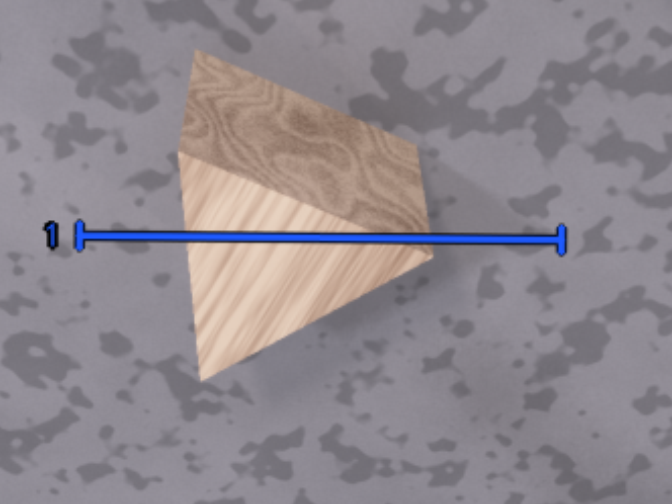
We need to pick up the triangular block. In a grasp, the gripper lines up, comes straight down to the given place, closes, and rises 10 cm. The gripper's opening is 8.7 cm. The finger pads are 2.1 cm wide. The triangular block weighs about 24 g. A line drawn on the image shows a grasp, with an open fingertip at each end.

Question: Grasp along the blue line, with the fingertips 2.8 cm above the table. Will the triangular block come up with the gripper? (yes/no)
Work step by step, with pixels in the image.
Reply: Open fingertips: [79, 235] and [561, 240]
Way in: clear.
The fingers overlap it by 0.8 cm from their tips.
Width at the pads: 4.2 cm
Once gripped, the pads press on it head-on.
Weight: about 24 g
Center of mass: [272, 208], 0.5 cm horizontally from the middle of where it's gripped
The pads can hold that.
Answer: yes
